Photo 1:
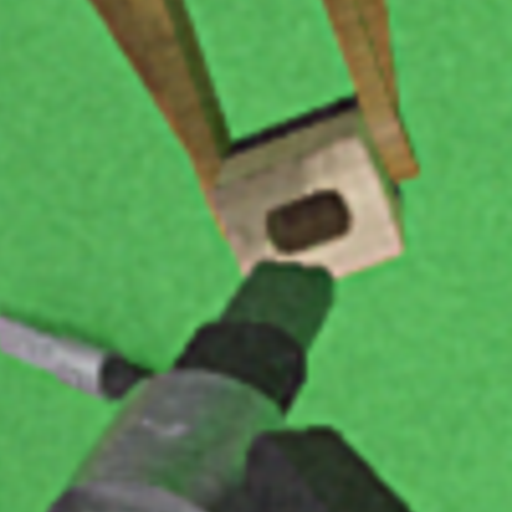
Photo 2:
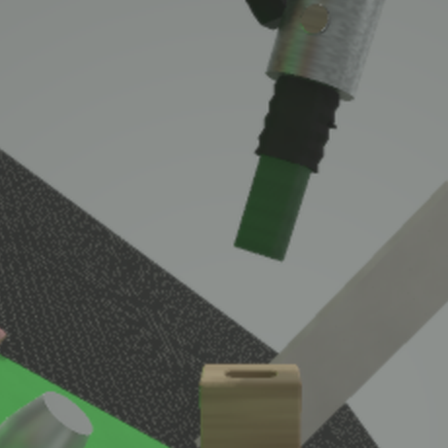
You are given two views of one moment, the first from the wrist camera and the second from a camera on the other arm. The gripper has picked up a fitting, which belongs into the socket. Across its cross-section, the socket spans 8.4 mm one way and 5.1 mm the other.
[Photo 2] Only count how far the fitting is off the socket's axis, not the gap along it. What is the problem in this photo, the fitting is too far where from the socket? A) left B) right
B
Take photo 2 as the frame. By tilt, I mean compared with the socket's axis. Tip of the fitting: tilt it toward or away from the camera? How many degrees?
Away, 7°
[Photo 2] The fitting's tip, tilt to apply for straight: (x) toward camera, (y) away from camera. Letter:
y
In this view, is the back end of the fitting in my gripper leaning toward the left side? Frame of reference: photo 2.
No
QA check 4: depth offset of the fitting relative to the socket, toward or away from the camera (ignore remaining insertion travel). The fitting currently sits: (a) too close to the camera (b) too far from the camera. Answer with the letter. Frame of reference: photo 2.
b
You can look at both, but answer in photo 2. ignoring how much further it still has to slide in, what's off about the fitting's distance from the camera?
it's too far
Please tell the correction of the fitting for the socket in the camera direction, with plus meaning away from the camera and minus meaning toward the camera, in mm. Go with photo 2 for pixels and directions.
-1.0 mm
